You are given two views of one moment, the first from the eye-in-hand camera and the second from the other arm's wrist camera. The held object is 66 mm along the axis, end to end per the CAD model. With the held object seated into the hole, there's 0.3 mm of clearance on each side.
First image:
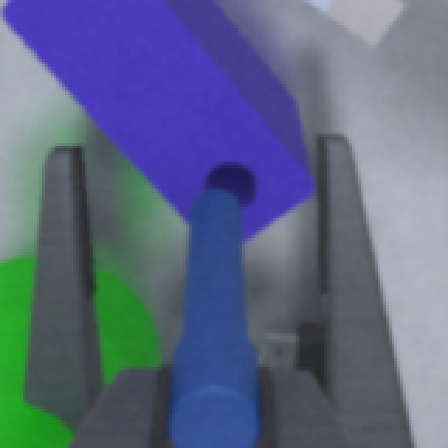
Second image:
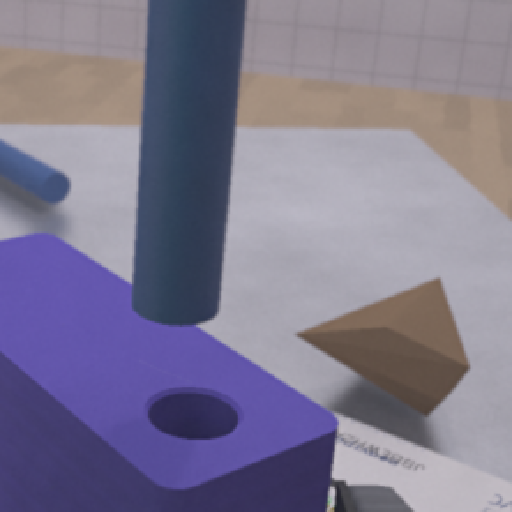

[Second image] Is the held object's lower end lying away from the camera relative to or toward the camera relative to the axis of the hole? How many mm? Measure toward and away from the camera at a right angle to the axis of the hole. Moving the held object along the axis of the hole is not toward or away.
1 mm away
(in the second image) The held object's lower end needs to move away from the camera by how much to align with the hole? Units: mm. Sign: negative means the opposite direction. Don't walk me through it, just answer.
-1
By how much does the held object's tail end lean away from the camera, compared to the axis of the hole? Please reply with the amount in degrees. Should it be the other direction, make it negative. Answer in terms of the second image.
0
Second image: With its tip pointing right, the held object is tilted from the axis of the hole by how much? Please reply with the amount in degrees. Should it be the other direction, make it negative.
-1
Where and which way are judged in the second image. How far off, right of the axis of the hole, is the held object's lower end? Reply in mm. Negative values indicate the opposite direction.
-3
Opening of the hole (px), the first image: (230, 188)
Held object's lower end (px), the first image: (215, 212)
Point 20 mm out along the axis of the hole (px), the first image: (230, 231)
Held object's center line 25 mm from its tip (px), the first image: (215, 275)
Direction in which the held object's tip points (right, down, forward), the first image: [-0.01, -0.38, 0.92]
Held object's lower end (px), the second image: (175, 305)
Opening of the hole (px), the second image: (193, 412)
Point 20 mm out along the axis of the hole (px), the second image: (205, 254)
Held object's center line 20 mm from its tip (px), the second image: (187, 134)
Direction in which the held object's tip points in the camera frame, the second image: [-0.05, 0.91, 0.40]
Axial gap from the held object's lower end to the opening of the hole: 13 mm
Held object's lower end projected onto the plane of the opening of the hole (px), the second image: (168, 407)
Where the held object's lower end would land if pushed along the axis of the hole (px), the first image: (216, 185)
